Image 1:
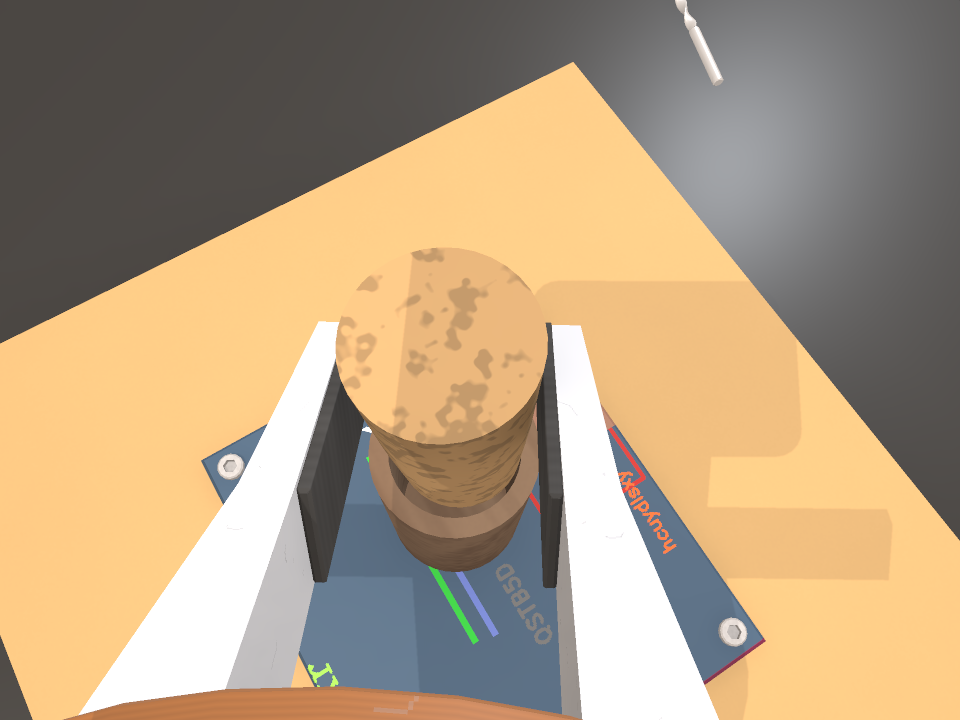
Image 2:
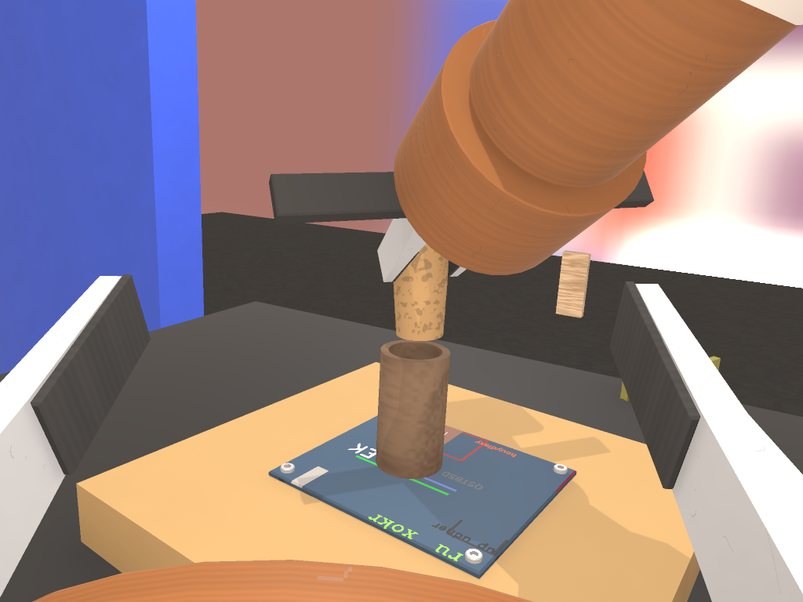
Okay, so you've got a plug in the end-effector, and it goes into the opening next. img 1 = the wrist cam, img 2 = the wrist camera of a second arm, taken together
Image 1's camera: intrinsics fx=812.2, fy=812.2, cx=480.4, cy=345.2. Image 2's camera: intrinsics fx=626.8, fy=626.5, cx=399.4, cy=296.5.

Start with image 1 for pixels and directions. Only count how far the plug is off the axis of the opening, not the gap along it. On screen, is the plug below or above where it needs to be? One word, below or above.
below
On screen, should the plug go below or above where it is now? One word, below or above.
above
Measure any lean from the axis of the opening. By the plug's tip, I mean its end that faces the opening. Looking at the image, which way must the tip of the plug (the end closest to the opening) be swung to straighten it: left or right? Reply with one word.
left
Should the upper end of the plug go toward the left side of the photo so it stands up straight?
No
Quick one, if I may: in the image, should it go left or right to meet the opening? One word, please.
left
